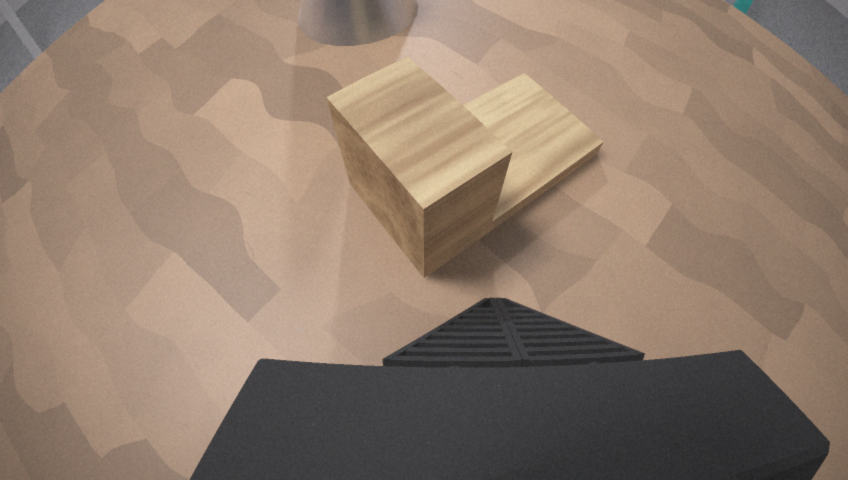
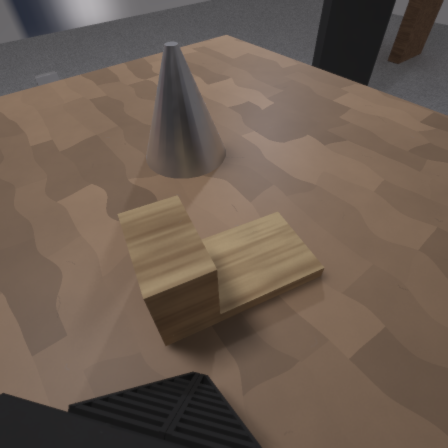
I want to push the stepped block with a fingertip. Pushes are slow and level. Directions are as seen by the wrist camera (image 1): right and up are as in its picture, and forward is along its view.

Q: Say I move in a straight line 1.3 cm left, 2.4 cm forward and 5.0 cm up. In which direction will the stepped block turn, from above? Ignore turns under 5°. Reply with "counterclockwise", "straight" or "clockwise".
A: straight
